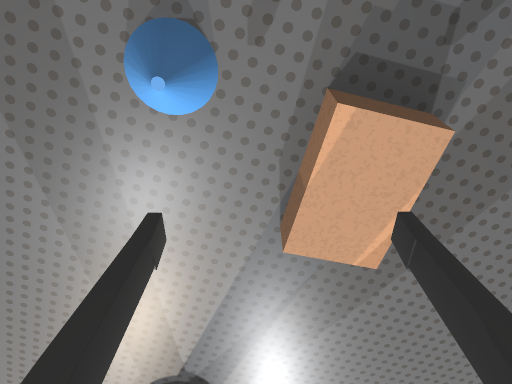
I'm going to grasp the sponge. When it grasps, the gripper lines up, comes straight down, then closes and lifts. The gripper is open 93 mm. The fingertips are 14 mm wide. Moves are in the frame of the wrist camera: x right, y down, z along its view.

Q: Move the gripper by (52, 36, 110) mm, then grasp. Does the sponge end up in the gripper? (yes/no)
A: no

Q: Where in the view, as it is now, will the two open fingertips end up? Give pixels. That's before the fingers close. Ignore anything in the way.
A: (276, 260) and (404, 260)

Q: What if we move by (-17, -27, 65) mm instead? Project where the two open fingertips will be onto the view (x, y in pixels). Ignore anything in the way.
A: (165, 170) and (321, 169)

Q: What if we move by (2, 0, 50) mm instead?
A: (192, 217) and (361, 216)

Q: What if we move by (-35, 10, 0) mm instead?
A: (78, 250) and (308, 249)
